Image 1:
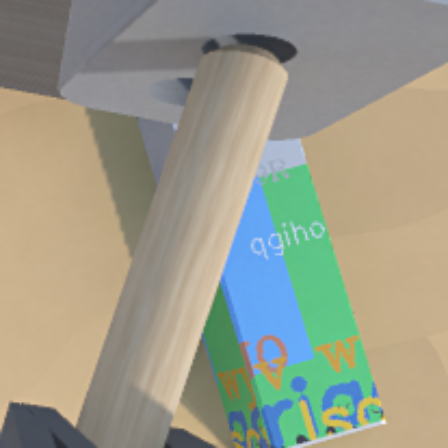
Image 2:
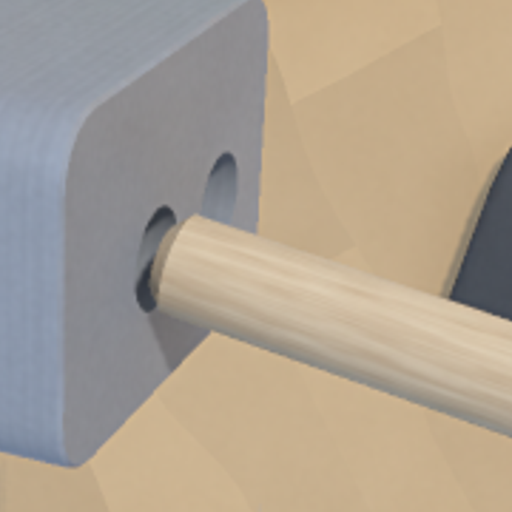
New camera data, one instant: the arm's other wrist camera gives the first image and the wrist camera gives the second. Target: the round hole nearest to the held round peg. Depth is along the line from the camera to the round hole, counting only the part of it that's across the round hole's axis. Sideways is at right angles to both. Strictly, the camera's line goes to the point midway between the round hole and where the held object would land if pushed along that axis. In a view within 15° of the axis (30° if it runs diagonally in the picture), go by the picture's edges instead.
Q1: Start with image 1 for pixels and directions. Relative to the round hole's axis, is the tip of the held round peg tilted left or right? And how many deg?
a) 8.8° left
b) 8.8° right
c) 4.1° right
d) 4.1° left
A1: b

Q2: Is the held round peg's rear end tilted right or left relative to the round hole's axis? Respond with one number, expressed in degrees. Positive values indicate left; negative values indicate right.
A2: 8.8

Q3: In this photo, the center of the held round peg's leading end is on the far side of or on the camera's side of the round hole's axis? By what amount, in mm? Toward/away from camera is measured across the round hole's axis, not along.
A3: Far side, 0.2 mm
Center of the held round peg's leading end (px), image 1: [247, 57]
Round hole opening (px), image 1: [248, 50]
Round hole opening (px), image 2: [156, 259]
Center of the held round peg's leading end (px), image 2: [164, 259]
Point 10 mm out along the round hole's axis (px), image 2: [278, 282]
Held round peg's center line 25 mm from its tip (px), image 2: [472, 366]
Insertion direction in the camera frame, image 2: [-0.90, -0.21, 0.39]
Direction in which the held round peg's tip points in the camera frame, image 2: [-0.89, -0.34, 0.30]
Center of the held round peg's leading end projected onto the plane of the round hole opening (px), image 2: [157, 257]
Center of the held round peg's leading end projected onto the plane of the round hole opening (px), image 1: [248, 51]
